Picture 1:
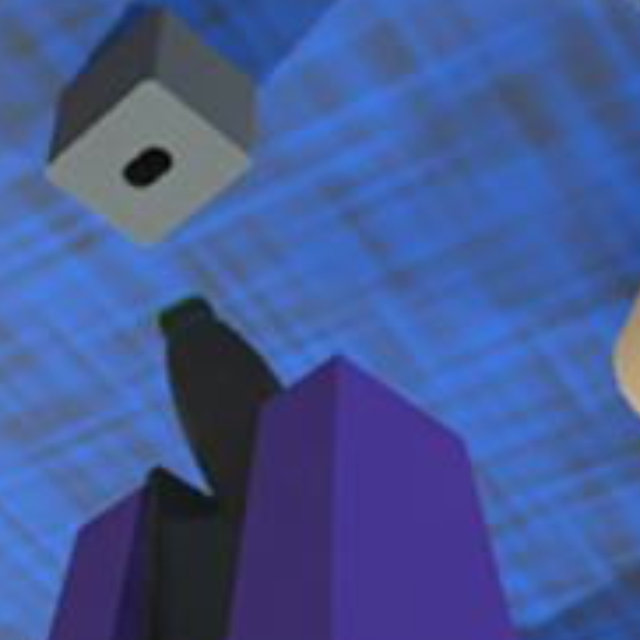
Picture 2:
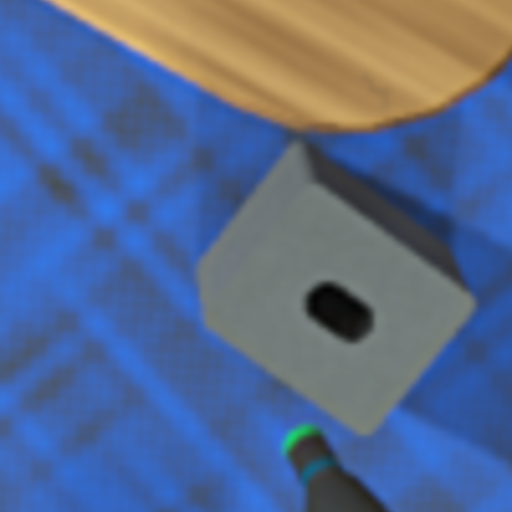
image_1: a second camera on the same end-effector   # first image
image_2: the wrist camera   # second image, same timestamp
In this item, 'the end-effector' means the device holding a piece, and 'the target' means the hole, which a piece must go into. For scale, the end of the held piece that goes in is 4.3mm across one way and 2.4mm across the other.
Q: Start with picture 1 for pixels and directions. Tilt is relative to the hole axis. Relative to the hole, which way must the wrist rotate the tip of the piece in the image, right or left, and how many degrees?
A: Right, 16 degrees
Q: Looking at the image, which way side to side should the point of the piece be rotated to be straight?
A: Right
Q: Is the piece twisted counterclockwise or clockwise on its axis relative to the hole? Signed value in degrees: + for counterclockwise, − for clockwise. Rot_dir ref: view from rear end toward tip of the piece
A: -27
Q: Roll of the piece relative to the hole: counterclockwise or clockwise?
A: Clockwise
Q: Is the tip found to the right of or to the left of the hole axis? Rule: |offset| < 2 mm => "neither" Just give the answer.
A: Right
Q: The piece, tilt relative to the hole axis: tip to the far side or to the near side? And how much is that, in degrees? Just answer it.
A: Far side, 16°
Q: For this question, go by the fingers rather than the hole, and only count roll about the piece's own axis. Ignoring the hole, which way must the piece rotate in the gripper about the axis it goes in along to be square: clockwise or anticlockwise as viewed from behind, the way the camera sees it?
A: anticlockwise
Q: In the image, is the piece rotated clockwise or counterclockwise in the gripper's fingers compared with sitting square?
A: clockwise
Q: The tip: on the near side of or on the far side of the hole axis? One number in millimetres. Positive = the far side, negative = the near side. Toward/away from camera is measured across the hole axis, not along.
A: 2.8
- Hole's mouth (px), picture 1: (147, 167)
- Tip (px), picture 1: (182, 312)
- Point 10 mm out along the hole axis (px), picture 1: (136, 252)
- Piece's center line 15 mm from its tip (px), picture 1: (236, 415)
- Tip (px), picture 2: (308, 452)
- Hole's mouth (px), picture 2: (339, 312)
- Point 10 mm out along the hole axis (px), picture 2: (356, 369)
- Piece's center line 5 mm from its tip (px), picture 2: (340, 508)
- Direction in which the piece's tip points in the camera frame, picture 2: [-0.32, -0.60, 0.73]
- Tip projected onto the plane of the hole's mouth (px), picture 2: (291, 373)
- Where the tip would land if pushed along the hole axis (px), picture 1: (193, 202)
